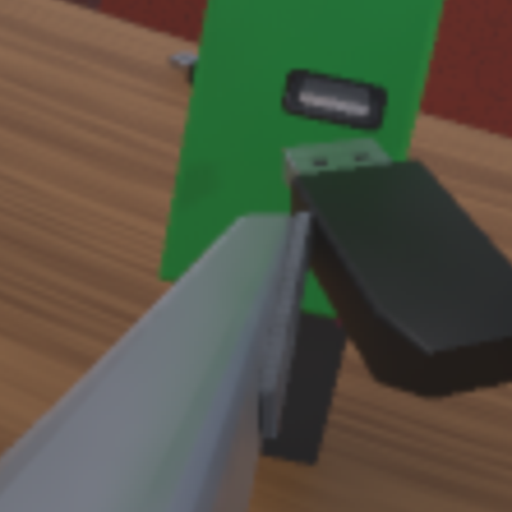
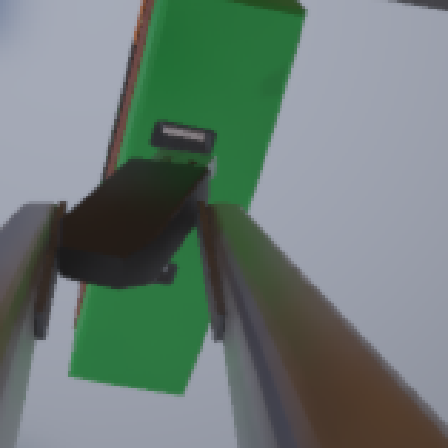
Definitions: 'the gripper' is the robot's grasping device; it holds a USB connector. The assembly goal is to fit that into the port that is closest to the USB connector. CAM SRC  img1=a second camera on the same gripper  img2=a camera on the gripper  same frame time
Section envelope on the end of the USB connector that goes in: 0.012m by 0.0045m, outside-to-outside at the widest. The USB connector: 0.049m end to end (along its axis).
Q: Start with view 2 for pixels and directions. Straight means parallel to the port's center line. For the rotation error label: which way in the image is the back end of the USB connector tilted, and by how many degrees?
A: Left, 19.0°
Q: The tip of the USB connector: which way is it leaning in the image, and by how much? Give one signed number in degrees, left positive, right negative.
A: -19.0°
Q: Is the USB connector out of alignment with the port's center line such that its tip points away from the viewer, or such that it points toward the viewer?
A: away
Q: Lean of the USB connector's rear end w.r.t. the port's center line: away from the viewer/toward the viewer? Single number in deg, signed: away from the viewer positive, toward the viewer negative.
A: -7.4
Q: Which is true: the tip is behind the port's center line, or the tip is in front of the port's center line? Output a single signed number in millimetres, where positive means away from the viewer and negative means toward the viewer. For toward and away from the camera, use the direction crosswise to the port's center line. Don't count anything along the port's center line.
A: -2
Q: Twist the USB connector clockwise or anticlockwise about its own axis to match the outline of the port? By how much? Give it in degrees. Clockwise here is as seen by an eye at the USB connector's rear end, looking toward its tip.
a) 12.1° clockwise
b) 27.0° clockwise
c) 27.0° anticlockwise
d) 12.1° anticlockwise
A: a
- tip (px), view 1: (327, 157)
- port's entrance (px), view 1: (334, 100)
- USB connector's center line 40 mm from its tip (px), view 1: (441, 316)
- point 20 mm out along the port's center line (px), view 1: (325, 149)
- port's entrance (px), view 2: (183, 139)
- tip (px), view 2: (187, 161)
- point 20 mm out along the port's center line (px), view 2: (188, 176)
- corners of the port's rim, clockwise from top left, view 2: (158, 123), (213, 133), (207, 154), (153, 143)
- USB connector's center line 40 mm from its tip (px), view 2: (114, 242)
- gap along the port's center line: 17 mm
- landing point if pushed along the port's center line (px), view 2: (182, 130)
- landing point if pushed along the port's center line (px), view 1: (335, 114)
